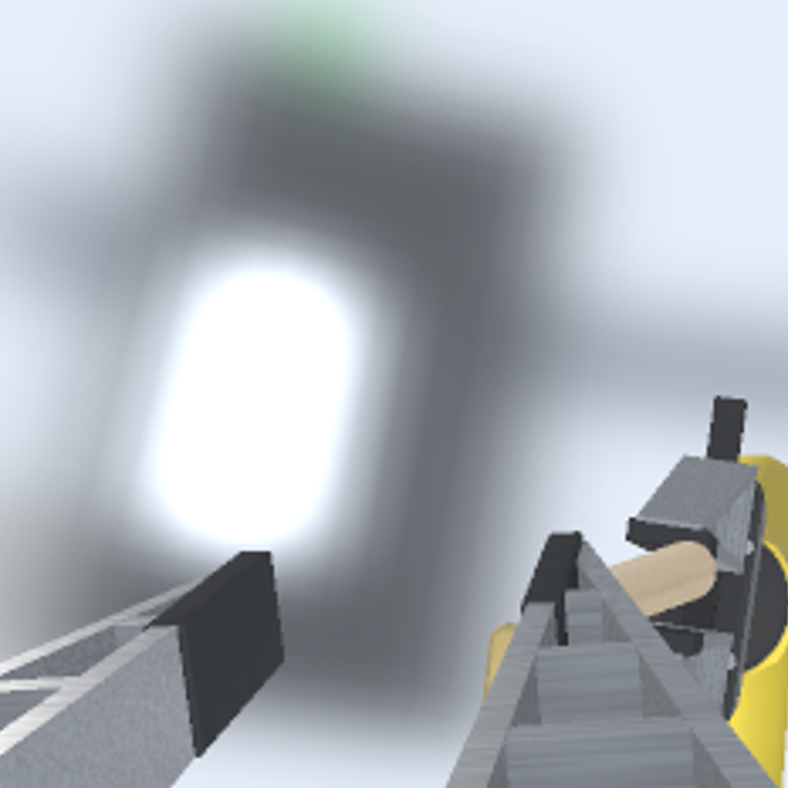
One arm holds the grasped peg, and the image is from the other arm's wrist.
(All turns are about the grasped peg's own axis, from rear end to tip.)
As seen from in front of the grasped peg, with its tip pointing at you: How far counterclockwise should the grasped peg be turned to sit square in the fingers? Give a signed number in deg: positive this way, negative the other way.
-28
